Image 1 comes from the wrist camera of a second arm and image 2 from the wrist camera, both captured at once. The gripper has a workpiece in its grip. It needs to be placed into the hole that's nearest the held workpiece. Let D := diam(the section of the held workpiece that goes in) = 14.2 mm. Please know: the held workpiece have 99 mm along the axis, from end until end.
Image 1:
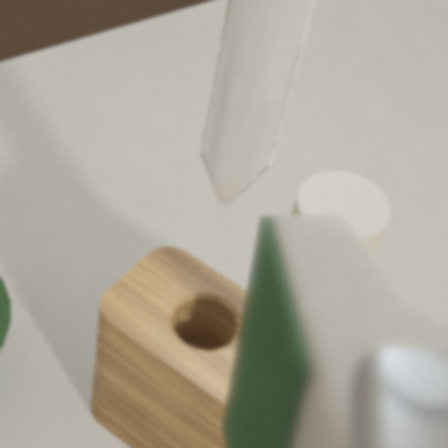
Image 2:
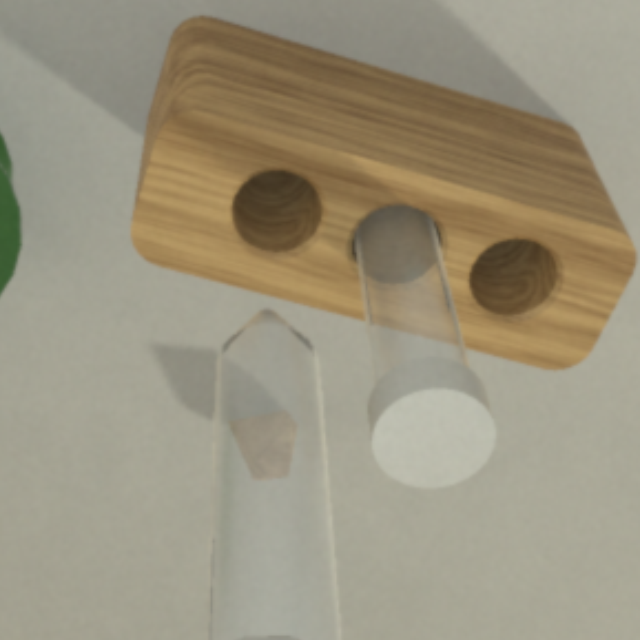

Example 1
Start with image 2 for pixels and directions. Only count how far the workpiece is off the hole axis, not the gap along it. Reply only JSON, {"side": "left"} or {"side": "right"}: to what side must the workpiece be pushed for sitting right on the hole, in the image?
{"side": "right"}
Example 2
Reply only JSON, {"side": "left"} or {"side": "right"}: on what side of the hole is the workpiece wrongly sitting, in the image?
{"side": "left"}
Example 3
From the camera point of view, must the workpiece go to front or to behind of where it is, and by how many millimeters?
To behind, 2 mm
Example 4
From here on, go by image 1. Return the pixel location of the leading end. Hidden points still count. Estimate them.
(226, 198)
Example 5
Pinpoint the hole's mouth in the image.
(205, 321)
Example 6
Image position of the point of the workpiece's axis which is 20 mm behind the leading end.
(242, 124)
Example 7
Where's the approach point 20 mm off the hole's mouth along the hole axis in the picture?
(218, 266)
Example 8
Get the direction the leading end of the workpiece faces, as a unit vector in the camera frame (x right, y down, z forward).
[-0.05, 0.58, 0.81]
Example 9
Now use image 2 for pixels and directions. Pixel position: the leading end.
(266, 319)
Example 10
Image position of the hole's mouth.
(276, 214)
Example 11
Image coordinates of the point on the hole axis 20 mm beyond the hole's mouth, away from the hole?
(279, 273)
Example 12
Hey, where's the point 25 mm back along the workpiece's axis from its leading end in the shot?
(268, 420)
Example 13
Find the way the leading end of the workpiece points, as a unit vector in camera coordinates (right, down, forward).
[-0.01, -0.56, 0.83]
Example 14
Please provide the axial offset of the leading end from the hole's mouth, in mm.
38
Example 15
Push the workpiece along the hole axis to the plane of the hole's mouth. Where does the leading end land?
(264, 201)
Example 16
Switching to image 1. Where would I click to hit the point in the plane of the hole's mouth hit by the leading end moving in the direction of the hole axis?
(200, 310)
